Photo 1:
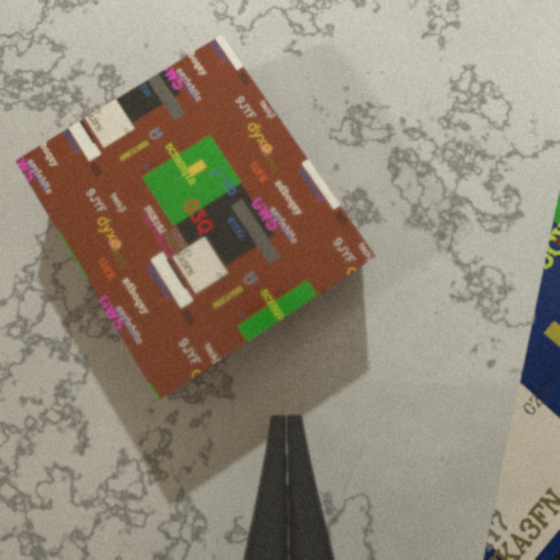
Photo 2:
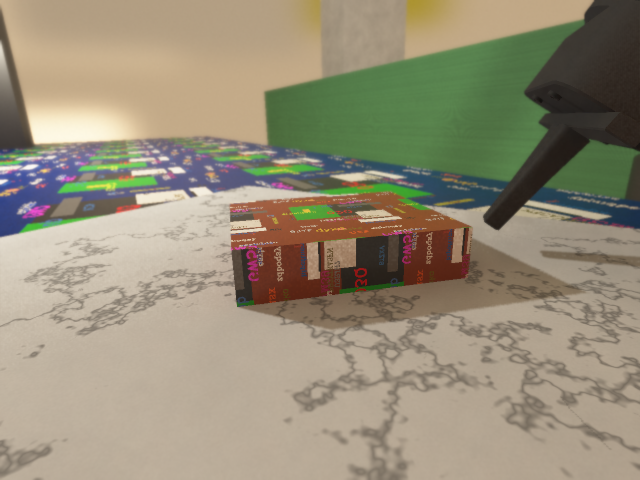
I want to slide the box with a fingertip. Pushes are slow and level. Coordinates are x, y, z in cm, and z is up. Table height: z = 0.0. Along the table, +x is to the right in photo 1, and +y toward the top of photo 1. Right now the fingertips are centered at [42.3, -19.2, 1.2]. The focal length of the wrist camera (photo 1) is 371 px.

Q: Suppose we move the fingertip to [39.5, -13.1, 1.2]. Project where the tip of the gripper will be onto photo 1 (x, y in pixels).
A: [204, 230]

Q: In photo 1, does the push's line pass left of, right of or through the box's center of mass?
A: Through it

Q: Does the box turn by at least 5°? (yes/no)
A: no
